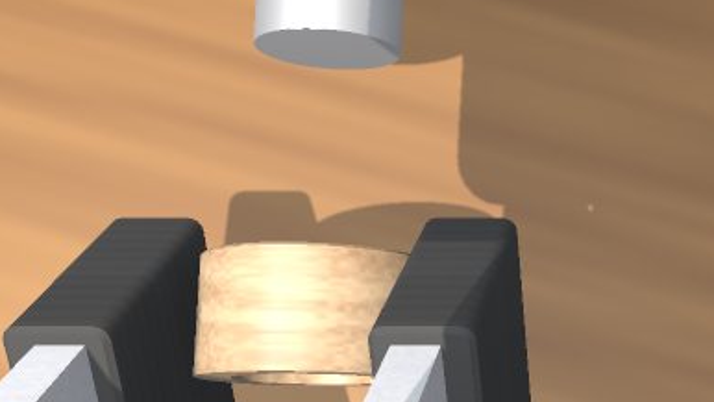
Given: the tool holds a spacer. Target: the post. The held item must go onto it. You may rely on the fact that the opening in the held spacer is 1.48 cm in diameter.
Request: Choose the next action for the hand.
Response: It's lined up and straight, so guide it straight on.
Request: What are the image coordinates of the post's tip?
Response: (328, 49)
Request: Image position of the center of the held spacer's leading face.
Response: (318, 259)
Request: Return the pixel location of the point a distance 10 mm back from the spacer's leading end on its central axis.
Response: (313, 362)
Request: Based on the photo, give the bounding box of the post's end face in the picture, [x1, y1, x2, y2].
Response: [253, 28, 400, 69]
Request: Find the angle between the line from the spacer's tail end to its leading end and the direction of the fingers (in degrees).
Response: 56 degrees
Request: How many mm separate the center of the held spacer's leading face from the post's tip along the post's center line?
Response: 21.0 mm
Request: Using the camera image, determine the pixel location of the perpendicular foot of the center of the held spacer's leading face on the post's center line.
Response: (318, 259)
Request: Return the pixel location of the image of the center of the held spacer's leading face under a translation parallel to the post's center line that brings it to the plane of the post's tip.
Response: (328, 49)
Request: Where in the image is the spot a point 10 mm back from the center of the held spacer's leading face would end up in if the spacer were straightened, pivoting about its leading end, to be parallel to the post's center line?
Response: (313, 362)
